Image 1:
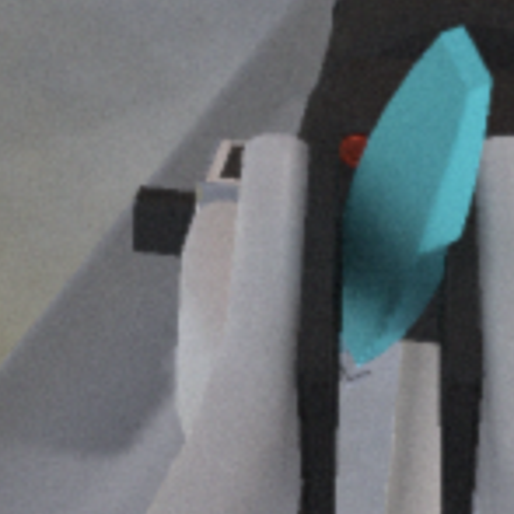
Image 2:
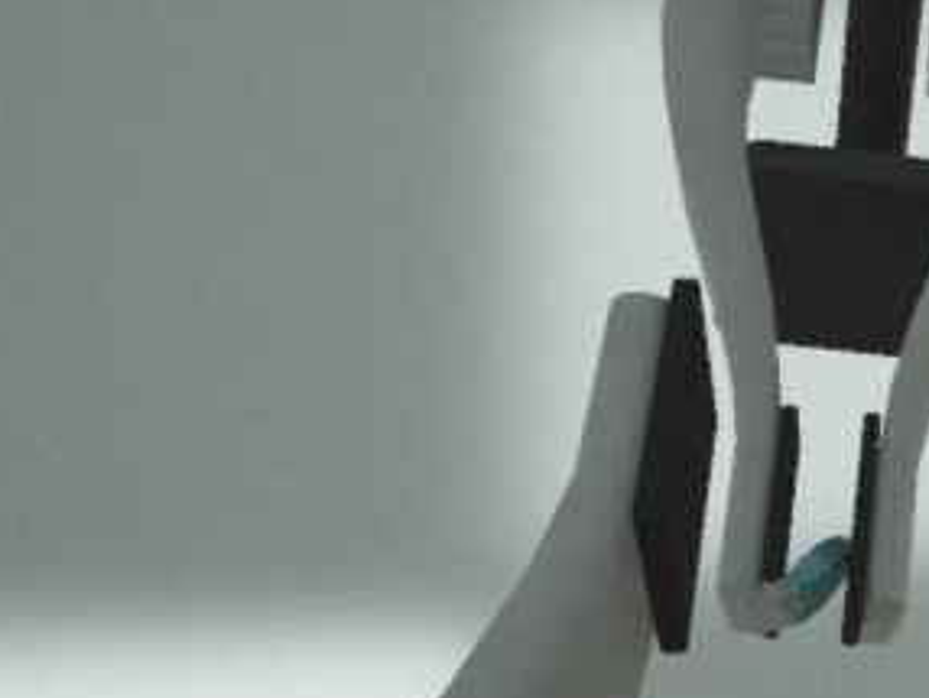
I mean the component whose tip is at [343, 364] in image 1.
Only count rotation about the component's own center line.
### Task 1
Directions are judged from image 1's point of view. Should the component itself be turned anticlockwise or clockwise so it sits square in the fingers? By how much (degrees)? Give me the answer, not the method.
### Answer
26 degrees clockwise
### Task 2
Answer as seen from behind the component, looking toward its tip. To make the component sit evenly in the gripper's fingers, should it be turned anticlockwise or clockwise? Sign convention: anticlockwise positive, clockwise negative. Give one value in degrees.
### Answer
-26
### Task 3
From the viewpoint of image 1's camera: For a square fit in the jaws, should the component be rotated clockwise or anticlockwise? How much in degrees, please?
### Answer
26 degrees clockwise
